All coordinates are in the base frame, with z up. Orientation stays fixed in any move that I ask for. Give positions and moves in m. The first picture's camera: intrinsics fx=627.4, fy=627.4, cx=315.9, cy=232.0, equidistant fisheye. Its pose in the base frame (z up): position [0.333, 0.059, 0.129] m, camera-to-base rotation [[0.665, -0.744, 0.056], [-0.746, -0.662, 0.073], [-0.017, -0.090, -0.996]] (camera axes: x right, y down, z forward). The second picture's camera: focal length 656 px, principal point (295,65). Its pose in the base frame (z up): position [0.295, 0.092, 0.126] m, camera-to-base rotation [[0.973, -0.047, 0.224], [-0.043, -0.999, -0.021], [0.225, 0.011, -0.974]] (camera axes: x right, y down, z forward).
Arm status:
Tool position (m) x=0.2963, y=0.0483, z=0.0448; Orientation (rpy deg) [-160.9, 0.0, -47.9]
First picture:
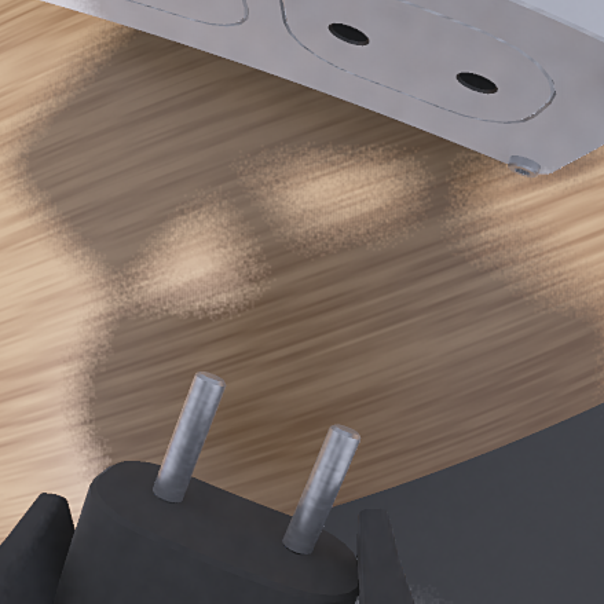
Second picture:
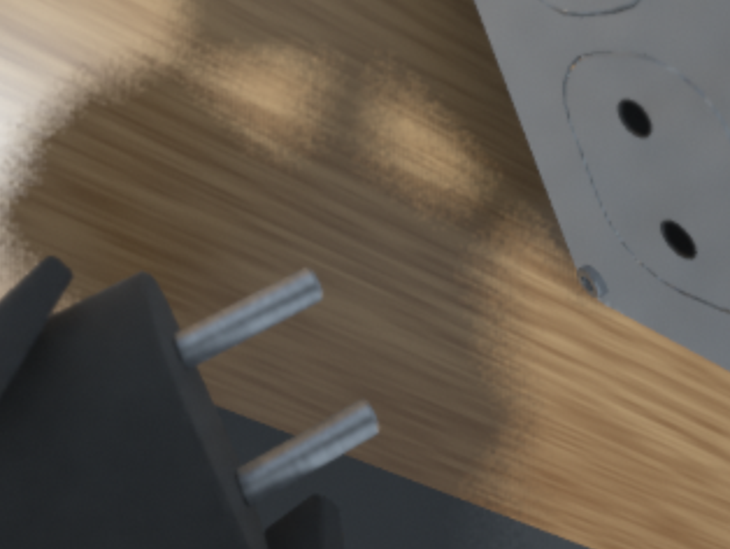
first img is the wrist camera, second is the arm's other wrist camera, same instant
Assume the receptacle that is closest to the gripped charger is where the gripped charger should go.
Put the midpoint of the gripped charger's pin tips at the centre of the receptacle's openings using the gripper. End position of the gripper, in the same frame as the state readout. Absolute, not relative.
x=0.3432, y=0.0657, z=0.0448
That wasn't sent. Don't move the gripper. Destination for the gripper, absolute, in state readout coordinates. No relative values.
x=0.2963, y=0.0483, z=0.0448
